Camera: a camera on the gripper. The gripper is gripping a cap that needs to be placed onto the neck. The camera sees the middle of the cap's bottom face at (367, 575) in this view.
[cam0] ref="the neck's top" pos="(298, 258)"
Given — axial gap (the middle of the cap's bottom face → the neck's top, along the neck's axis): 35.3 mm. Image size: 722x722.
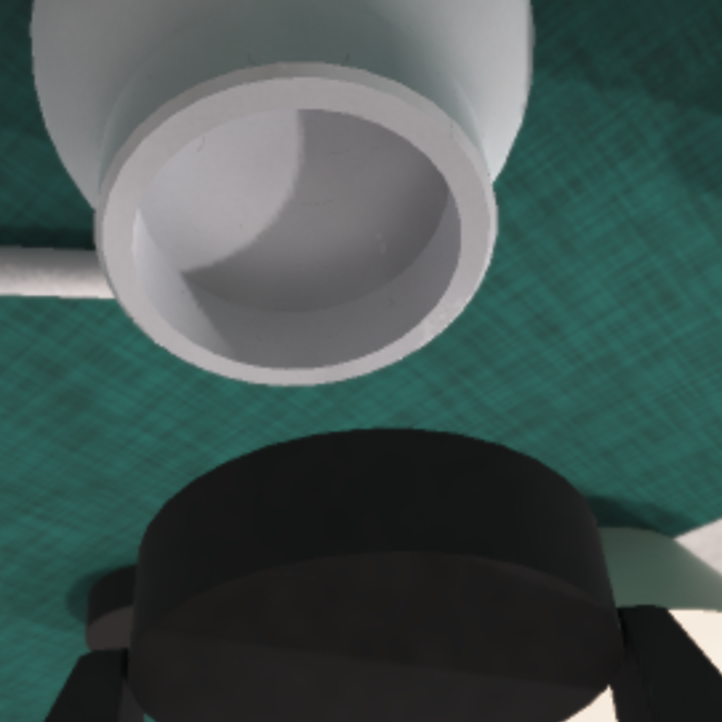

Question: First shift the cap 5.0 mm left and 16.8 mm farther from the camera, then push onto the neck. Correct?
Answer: No. That move goes the wrong way. Tilt the cap's back end 3 degrees farther from the camera, pivoting on its leading end. Move the cap 5.0 mm left and 16.8 mm closer to the camera. Then slide it straight on.
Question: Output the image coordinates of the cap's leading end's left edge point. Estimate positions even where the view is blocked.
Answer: (143, 589)
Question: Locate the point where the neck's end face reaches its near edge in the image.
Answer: (278, 78)
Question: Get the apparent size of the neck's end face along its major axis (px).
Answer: 386
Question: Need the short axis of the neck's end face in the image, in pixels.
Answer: 305
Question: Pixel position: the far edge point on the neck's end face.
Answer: (312, 384)
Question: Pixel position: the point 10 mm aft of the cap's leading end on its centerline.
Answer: (372, 650)
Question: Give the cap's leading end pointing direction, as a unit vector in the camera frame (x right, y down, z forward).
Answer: [-0.04, -0.85, 0.53]
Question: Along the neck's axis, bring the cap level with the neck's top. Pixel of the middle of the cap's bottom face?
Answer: (345, 350)
